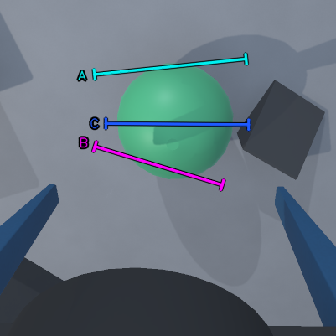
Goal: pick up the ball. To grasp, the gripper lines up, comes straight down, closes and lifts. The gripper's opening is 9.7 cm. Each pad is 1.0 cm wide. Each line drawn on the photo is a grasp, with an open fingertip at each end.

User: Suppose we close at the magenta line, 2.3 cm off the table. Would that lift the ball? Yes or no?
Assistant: No
